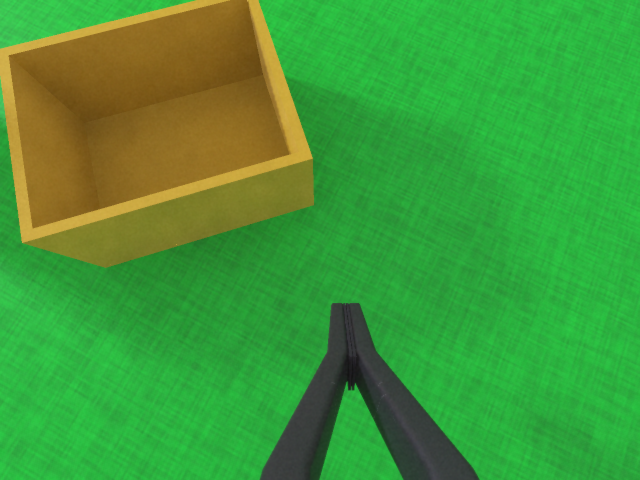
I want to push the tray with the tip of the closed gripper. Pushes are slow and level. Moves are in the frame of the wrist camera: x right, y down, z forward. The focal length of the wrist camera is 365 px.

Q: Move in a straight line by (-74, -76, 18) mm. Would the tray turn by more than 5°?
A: No

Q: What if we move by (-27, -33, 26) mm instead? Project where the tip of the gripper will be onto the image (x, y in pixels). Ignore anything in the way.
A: (279, 227)
